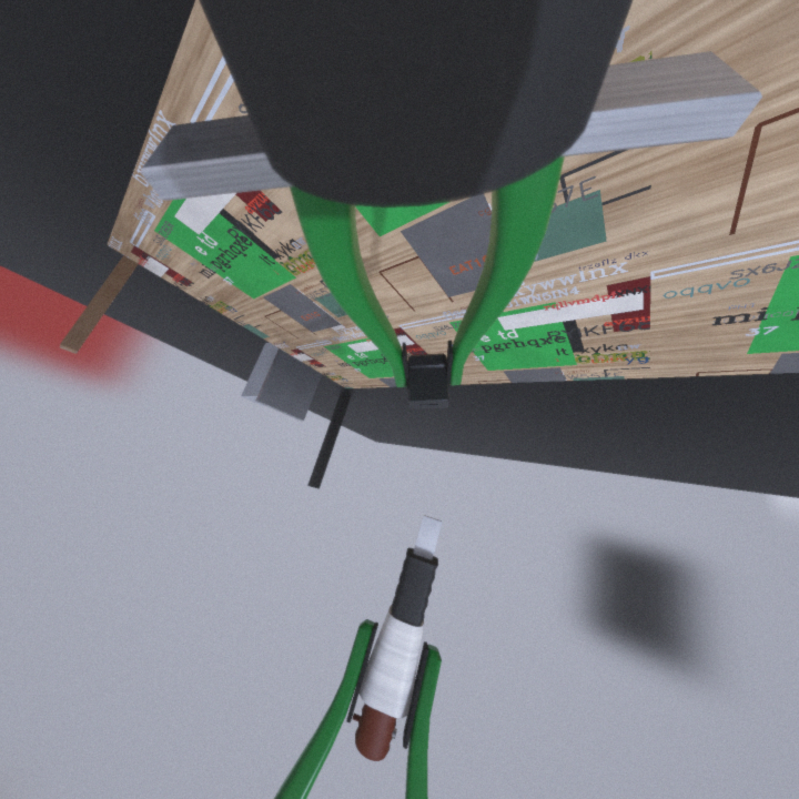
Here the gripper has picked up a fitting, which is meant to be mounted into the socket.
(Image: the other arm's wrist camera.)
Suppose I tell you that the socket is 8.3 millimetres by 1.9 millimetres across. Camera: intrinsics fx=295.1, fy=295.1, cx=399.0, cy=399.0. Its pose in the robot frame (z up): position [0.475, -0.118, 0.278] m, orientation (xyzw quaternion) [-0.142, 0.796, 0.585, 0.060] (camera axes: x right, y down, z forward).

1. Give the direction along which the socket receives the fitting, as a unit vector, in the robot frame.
[0.26, 0.06, -0.97]
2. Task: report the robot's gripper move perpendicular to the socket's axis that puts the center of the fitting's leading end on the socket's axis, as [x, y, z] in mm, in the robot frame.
[-0.6, 2.2, 0.0]
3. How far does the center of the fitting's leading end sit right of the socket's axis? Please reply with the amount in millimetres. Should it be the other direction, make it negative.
0.0
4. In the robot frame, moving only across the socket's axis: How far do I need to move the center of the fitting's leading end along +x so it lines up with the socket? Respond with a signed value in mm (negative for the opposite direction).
-0.6
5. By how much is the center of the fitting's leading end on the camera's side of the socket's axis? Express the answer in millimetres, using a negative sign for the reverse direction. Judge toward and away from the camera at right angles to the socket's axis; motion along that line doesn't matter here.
2.2
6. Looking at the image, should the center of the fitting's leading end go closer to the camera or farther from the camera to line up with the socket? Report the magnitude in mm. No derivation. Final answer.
2.2 mm farther
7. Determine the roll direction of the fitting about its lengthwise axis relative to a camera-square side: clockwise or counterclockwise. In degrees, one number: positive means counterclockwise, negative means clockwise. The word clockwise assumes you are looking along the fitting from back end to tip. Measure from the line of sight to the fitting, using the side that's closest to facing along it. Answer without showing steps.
-4
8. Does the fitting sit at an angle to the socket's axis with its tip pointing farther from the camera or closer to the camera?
Closer
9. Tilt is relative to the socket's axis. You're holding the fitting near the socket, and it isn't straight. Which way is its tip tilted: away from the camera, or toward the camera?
toward
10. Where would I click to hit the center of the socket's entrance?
[428, 405]
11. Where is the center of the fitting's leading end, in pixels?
[432, 518]
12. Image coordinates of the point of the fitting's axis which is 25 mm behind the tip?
[415, 582]
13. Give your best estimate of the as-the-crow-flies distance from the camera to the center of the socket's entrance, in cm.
13.6 cm
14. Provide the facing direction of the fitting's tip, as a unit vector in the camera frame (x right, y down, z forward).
[0.28, -0.95, 0.11]
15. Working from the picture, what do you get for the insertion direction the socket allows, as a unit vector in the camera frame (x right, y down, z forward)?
[0.00, -0.94, 0.33]
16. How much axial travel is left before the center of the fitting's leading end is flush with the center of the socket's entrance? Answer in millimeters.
48.2 mm
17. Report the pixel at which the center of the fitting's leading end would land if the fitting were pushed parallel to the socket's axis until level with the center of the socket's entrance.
[428, 403]
